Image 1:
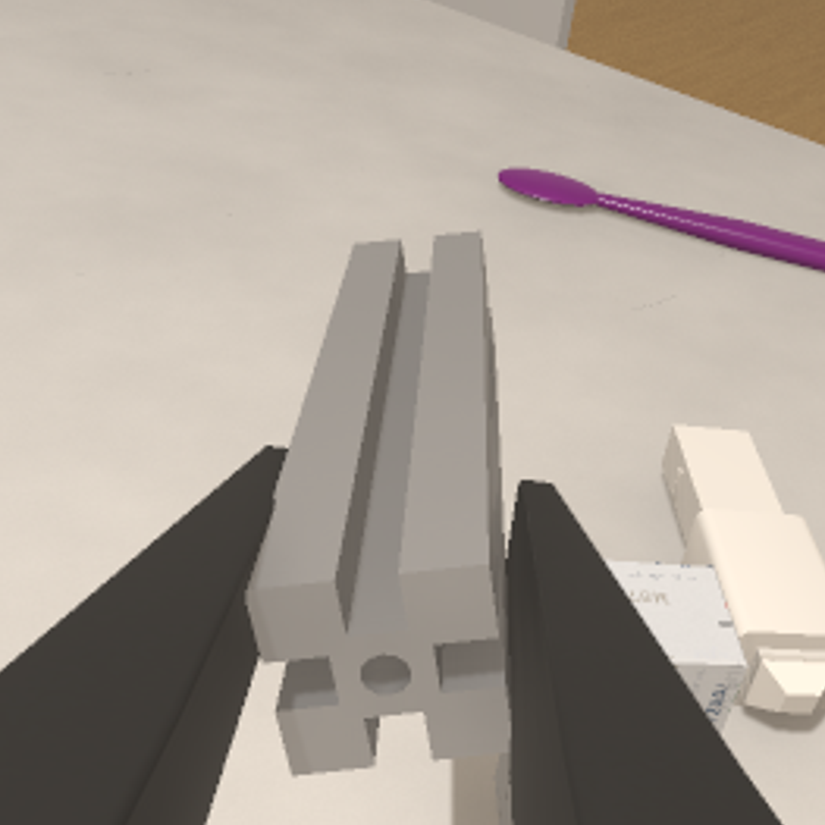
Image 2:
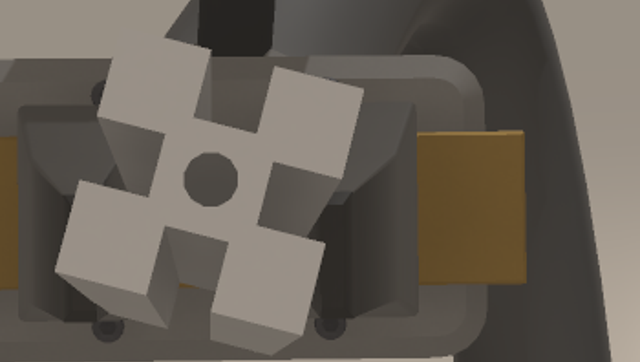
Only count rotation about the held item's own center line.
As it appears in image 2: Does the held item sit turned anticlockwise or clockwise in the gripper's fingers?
Clockwise
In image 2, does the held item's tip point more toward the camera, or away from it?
Toward
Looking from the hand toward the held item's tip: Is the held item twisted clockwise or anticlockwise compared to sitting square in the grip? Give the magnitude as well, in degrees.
15° anticlockwise
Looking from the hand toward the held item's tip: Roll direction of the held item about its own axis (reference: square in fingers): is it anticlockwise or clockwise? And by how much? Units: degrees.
15° anticlockwise
